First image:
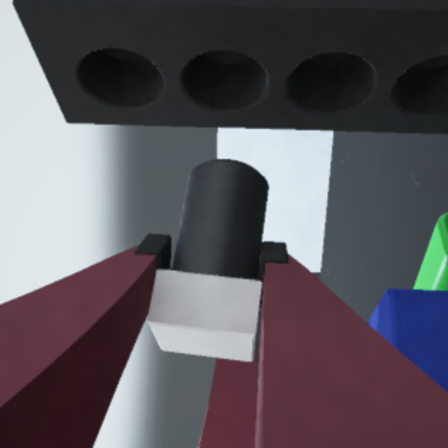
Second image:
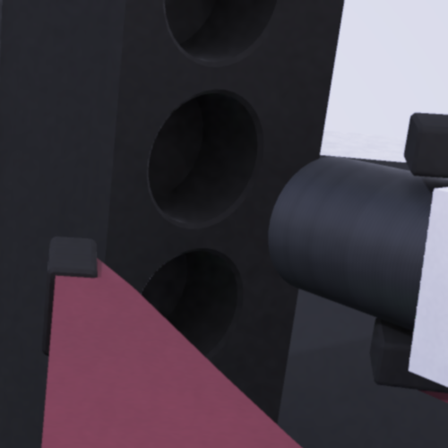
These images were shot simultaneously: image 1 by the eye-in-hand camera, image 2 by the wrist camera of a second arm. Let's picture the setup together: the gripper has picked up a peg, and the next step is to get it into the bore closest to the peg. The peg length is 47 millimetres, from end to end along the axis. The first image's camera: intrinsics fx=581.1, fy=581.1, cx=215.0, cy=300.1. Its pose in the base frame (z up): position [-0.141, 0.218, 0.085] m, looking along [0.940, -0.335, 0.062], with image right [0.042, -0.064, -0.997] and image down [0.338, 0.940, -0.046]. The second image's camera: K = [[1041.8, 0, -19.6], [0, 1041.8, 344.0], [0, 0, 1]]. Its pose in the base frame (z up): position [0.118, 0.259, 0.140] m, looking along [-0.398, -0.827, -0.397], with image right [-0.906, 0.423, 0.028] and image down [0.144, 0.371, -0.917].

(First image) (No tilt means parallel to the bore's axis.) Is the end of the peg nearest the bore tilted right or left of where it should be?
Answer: right
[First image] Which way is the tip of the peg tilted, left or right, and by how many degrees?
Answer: Right, 4.5 degrees
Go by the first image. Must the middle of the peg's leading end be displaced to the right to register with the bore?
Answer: No
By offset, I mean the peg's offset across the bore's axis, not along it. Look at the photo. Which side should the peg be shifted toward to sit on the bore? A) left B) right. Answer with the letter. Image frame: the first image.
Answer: A
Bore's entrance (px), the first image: [224, 84]
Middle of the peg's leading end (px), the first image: [229, 177]
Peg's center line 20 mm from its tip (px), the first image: [219, 243]
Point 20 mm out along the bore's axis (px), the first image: [220, 142]
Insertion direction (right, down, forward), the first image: [0.06, -0.94, 0.34]
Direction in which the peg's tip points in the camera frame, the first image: [0.14, -0.93, 0.33]
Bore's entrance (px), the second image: [206, 160]
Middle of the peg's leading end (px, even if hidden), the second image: [314, 221]
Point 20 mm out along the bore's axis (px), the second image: [276, 187]
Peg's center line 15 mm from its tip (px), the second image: [382, 241]
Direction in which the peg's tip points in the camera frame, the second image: [-0.42, -0.30, 0.86]
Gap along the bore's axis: 31 mm
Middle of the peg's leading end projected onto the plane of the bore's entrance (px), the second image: [202, 177]
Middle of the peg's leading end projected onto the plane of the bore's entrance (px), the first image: [235, 85]
